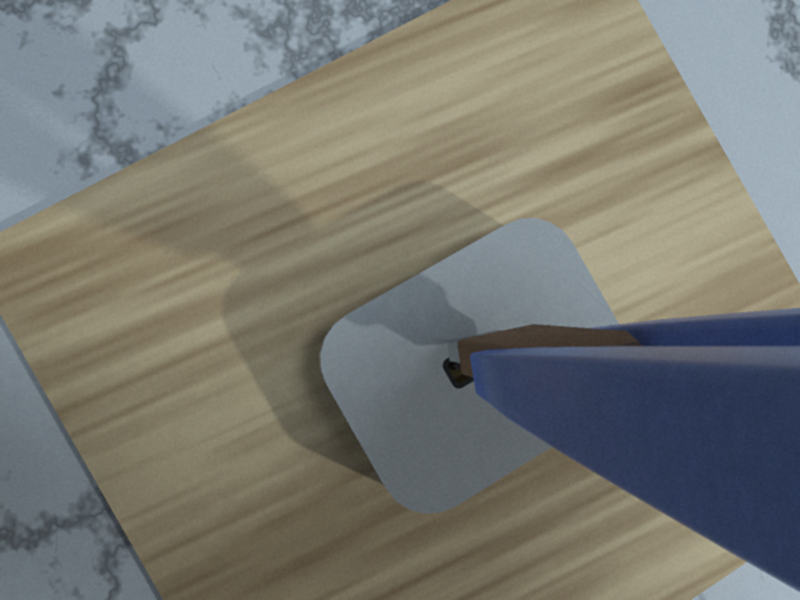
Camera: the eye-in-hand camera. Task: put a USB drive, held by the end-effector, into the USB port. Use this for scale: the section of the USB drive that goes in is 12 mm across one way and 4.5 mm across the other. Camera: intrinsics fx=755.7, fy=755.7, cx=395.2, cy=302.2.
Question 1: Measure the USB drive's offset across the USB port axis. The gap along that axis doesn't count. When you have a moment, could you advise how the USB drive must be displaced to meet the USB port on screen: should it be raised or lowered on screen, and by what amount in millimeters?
Lowered, 3 mm
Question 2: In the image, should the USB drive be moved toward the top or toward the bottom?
Bottom
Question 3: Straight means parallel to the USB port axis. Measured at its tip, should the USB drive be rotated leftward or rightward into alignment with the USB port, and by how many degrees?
Rightward, 12.2°
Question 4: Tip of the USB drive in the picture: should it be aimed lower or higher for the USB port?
lower
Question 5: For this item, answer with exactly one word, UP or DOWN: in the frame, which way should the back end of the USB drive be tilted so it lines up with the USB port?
UP
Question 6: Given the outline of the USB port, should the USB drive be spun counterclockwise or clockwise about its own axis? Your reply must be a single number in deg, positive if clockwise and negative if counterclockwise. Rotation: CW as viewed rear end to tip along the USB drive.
-19.1
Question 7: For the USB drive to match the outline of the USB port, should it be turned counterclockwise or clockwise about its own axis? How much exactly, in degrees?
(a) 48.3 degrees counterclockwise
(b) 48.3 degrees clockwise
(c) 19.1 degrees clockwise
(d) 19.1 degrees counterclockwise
d
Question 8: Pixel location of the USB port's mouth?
[476, 360]
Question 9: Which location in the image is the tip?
[473, 345]
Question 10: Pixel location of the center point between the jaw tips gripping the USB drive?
[531, 359]
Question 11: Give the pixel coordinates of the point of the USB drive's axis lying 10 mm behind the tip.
[494, 348]
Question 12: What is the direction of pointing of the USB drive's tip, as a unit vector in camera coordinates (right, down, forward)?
[-0.32, -0.01, 0.95]
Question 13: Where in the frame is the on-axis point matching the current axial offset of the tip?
[481, 360]
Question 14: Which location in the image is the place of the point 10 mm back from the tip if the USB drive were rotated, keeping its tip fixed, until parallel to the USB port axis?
[484, 344]
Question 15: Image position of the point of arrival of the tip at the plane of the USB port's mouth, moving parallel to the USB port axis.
[468, 345]
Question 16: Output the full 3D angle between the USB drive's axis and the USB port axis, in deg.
13.0
